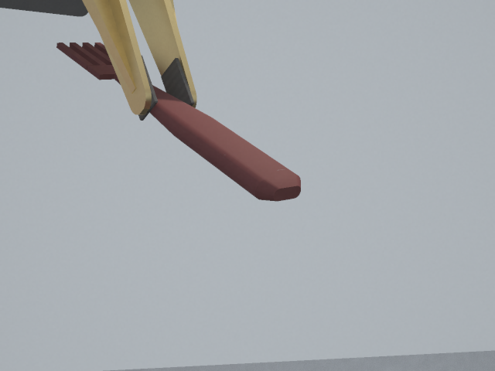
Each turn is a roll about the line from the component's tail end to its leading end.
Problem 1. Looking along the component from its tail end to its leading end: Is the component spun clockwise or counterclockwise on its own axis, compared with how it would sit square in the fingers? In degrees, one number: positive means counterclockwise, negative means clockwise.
-5
